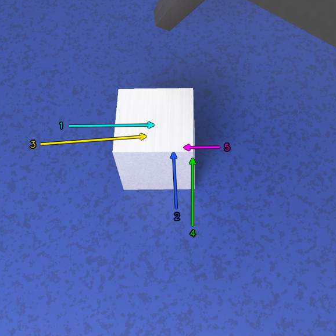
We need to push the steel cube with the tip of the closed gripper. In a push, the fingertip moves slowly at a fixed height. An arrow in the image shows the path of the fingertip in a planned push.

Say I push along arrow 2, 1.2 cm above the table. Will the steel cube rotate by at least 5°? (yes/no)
yes

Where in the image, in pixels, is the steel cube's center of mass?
(157, 140)

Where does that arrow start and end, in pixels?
From (176, 208) to (173, 153)
